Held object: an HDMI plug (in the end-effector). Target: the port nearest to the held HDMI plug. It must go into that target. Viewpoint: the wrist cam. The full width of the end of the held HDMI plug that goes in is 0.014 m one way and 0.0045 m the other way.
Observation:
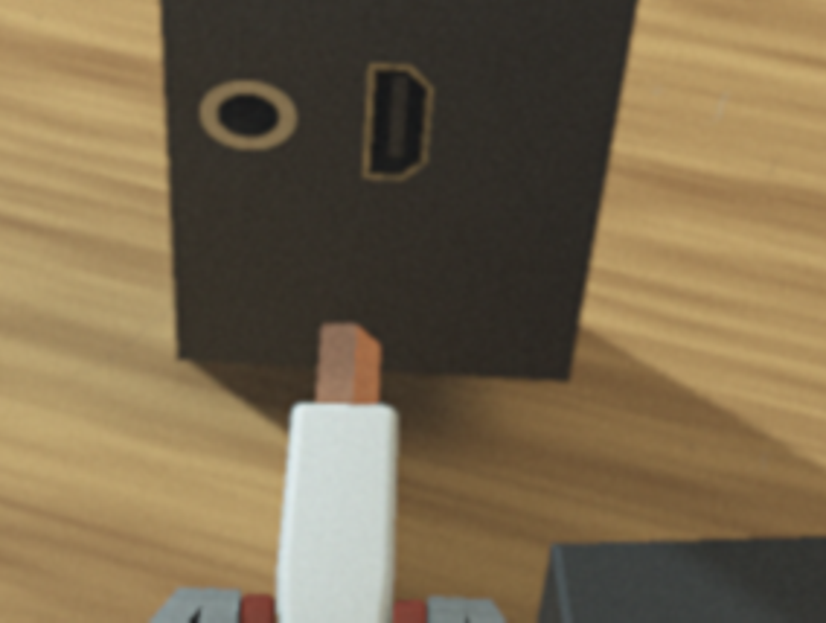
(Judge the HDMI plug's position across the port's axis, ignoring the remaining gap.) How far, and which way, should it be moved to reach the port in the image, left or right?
3 mm right
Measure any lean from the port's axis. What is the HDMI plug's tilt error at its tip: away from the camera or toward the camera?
The tip is off by 7° away from the camera.
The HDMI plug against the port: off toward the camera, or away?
toward the camera
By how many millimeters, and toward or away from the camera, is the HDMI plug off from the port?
1 mm toward the camera.
